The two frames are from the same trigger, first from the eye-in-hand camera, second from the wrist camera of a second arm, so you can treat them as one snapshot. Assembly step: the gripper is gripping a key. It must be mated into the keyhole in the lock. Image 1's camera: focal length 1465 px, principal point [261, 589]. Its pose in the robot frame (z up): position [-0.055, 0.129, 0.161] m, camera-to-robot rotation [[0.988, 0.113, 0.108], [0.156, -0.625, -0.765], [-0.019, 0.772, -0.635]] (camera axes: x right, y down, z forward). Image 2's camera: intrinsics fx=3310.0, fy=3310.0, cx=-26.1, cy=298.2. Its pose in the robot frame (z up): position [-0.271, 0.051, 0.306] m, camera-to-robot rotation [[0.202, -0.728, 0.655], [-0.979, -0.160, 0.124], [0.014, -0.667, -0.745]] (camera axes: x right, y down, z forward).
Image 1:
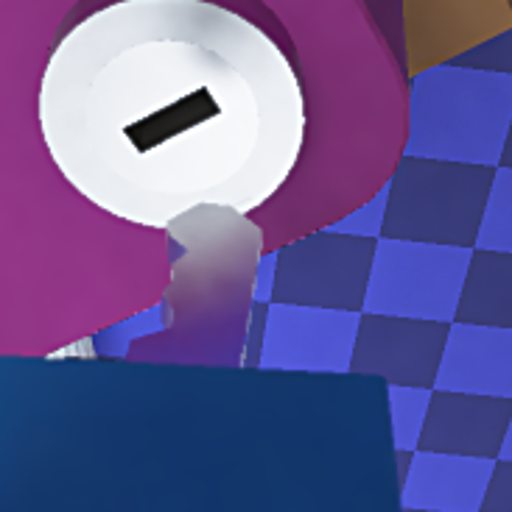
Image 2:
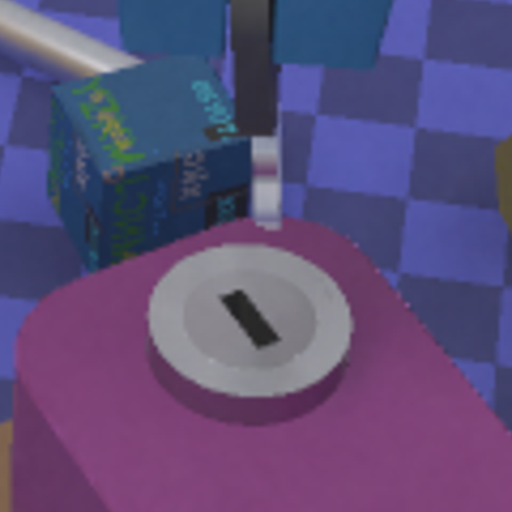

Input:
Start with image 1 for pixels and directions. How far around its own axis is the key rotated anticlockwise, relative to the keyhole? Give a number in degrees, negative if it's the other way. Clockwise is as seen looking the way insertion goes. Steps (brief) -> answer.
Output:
Across its leading end, its midline runs from [200, 215] to [230, 219]
Matched to the keyhole, that would run from [202, 223] to [227, 211]
So it's rolled about 34° clockwise
Final answer: -34

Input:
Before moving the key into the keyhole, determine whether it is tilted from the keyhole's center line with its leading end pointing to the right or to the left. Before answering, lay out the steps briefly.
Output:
Leading end at [215, 217]
10 mm back along its center line: [199, 293]
If it were straight, that would be at [209, 306]
The difference has a component of 11.3 px to the left
At about 14.82 px/mm, that's 11.3 / 14.82 = 0.8 mm
Its tail end leans asin(0.8 / 10) = 5° that way, so its leading end points to the right
Final answer: right

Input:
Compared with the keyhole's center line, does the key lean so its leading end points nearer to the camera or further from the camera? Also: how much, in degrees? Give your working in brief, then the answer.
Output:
Leading end at [215, 217]
10 mm back along its center line: [199, 293]
If it were straight, that would be at [209, 306]
The difference has a component of 12.0 px nearer to the camera
At about 11.58 px/mm, that's 12.0 / 11.58 = 1.0 mm
Its tail end leans asin(1.0 / 10) = 6° that way, so its leading end points further from the camera
Final answer: further, 6°

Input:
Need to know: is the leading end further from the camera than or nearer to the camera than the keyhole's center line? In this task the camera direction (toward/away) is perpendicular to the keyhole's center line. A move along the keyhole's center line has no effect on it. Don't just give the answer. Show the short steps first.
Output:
Image 1: leading end at [215, 217], keyhole at [171, 120]
Image 2: leading end at [269, 218], keyhole at [249, 319]
Let g be the gap along the axis, d the offset away from image 1's camera, and s the offset to the right in image 1
s ≈ 3.8 mm
In image 1 it looks 6.3 mm out along the axis: 0.54 g + 0.84 d - 0.02 s = 6.3
In image 2 it looks 9.9 mm out along the axis: 0.67 g - 0.01 d + 0.75 s = 9.9
Solving: g = 10.5 mm, d = 0.8 mm
Final answer: further
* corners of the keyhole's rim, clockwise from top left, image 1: [120, 128], [205, 84], [223, 111], [140, 154]
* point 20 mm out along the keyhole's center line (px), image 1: [154, 287]
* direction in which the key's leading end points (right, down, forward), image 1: [0.08, -0.69, 0.72]
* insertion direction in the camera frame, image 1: [0.02, -0.77, 0.64]
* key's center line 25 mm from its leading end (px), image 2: [261, 42]
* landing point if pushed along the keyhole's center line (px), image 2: [261, 291]
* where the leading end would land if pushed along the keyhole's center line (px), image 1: [220, 133]
